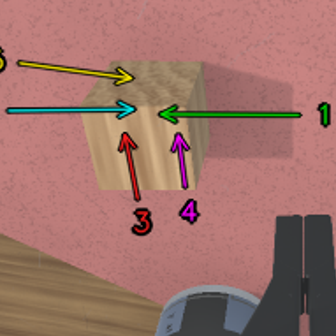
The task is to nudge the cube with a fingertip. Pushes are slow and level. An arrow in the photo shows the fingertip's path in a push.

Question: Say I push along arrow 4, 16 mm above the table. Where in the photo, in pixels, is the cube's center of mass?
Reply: [152, 123]

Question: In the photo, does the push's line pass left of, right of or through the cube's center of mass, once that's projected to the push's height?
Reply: Right of it

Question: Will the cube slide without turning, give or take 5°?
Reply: No.
